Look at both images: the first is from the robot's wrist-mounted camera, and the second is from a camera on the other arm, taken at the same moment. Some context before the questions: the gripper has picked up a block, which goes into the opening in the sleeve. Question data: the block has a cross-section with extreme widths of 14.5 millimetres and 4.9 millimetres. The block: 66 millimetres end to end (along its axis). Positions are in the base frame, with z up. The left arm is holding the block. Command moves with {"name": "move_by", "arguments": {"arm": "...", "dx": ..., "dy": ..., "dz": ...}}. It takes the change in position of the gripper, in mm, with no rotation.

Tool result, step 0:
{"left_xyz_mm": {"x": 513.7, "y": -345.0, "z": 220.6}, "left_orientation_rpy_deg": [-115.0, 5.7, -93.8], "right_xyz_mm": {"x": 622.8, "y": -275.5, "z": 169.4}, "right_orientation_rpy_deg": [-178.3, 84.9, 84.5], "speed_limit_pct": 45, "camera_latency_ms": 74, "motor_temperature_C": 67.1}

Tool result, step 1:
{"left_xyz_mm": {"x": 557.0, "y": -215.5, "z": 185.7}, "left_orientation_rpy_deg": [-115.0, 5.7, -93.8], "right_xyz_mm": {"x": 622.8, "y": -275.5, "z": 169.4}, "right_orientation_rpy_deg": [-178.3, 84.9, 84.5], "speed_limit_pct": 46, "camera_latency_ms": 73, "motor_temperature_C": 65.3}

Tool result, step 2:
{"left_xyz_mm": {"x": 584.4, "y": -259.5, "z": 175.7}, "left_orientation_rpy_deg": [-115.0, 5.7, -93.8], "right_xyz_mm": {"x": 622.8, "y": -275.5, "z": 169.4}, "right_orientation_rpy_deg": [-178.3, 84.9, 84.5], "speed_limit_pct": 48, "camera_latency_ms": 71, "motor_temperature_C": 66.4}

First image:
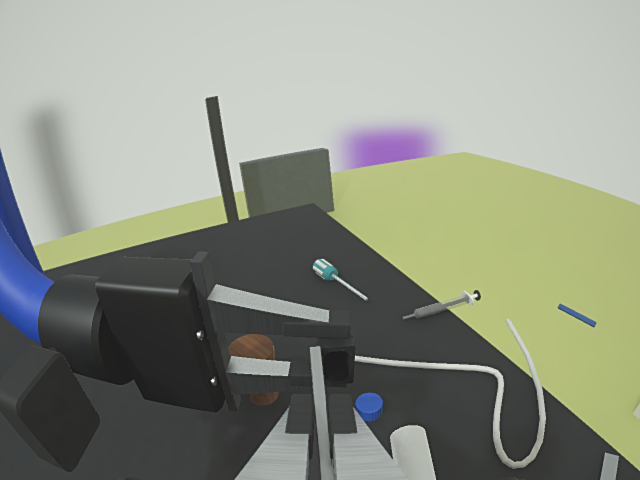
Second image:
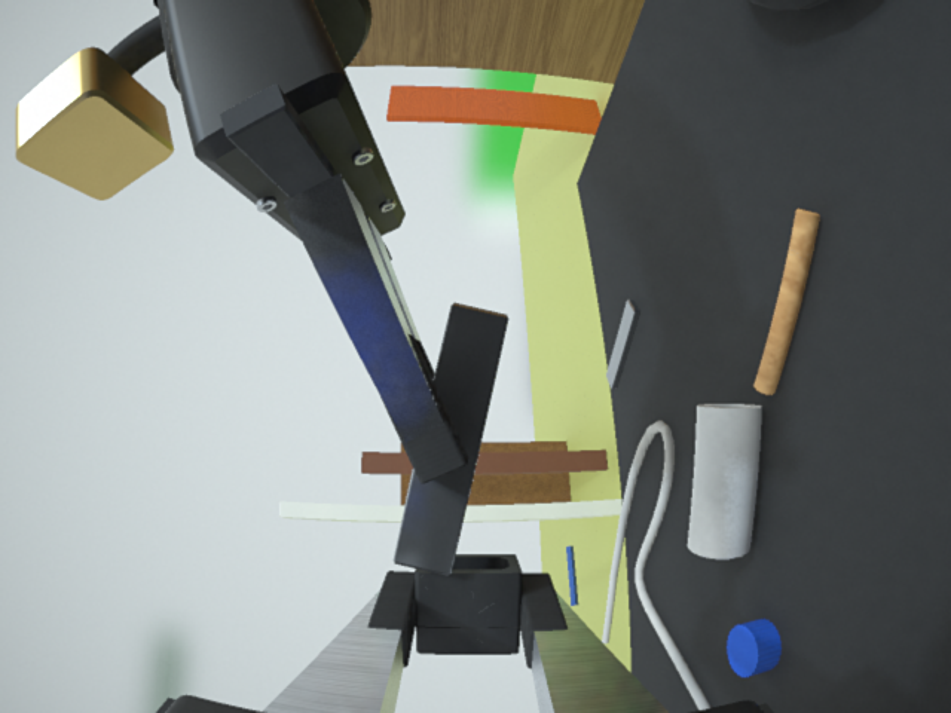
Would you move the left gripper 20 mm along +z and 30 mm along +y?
{"name": "move_by", "arguments": {"arm": "left", "dx": 0.0, "dy": 30.0, "dz": 20.0}}
